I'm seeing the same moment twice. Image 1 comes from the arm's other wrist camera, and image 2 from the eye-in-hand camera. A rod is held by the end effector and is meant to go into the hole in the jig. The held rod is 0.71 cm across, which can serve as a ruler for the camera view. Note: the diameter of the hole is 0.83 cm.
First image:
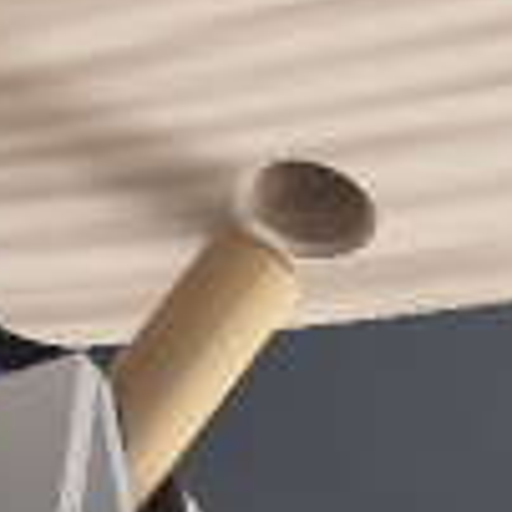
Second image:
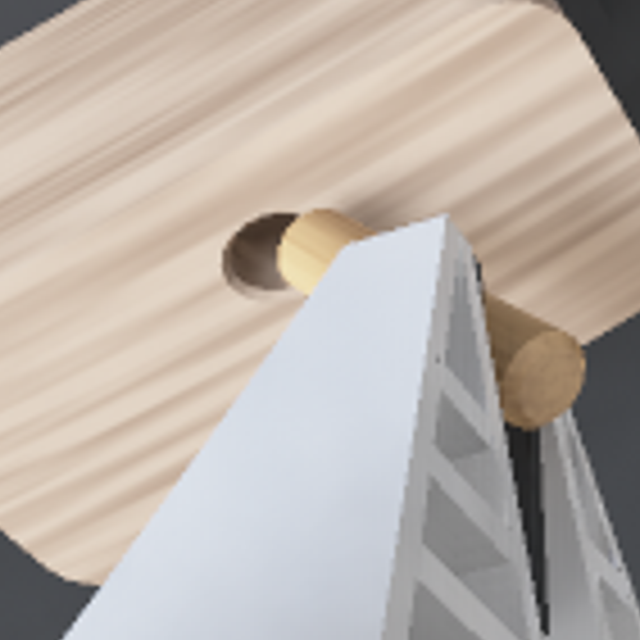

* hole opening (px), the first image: [304, 211]
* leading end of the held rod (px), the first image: [261, 256]
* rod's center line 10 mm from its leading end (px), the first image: [175, 370]
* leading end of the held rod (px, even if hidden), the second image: [311, 246]
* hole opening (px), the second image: [280, 258]
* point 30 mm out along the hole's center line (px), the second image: [366, 525]
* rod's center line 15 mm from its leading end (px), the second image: [419, 310]
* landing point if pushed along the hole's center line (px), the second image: [305, 228]
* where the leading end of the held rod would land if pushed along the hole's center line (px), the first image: [268, 230]

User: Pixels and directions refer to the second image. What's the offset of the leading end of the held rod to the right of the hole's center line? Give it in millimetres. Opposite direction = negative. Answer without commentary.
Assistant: 3

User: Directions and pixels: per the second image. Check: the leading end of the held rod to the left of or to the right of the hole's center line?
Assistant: right

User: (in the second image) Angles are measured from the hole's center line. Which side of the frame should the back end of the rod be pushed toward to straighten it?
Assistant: Left

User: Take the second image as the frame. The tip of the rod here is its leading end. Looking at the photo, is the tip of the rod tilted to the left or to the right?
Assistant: To the left.

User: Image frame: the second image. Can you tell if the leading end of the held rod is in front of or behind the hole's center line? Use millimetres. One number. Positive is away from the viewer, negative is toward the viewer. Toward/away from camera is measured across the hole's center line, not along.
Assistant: -2

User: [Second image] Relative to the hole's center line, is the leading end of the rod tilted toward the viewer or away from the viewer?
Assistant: away
